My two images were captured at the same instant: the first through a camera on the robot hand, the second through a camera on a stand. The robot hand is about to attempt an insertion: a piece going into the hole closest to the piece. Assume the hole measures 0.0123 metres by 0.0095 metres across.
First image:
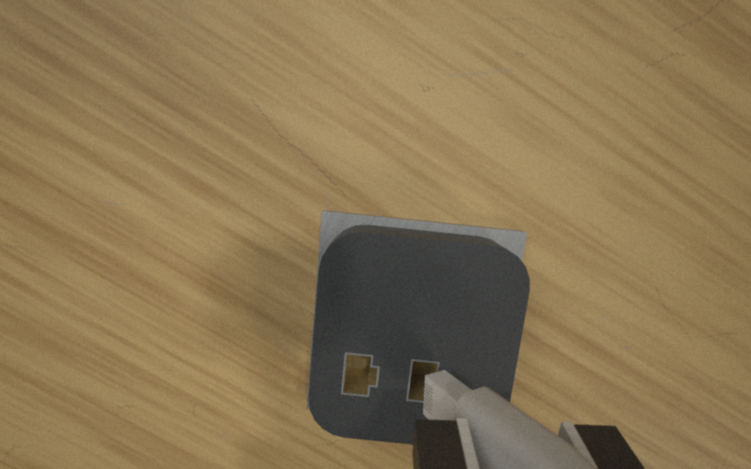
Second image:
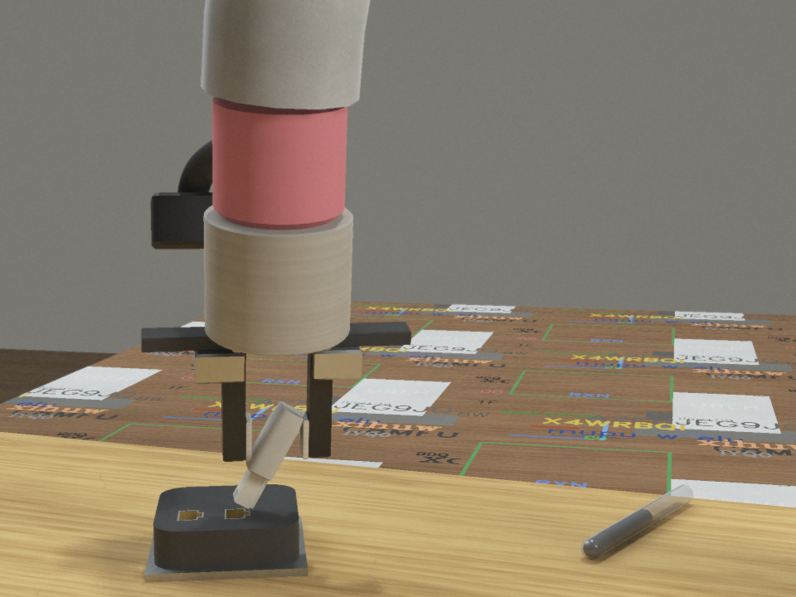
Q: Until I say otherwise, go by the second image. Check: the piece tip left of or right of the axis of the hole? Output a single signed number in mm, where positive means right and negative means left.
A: +2

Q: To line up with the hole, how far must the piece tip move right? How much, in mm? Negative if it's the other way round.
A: -2

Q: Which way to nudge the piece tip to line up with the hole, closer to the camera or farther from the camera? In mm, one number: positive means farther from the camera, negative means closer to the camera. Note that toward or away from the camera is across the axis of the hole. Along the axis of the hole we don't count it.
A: 0

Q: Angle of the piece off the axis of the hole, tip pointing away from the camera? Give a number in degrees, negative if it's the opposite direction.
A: -1.5

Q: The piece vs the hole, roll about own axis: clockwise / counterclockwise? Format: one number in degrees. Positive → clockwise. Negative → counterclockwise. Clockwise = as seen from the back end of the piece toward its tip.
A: -4.1
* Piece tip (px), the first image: [433, 391]
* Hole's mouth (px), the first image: [422, 381]
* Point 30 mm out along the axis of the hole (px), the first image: [436, 456]
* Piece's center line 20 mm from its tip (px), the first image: [484, 435]
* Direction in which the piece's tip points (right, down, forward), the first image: [-0.48, -0.17, 0.86]
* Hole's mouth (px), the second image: [234, 513]
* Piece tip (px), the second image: [240, 501]
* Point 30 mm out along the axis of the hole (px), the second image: [233, 443]
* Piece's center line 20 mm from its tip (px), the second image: [263, 460]
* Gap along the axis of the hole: 5 mm
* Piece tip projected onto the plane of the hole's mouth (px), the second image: [240, 513]
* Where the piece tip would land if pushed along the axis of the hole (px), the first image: [431, 381]

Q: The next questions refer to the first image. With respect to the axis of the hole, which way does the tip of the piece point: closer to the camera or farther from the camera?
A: Closer
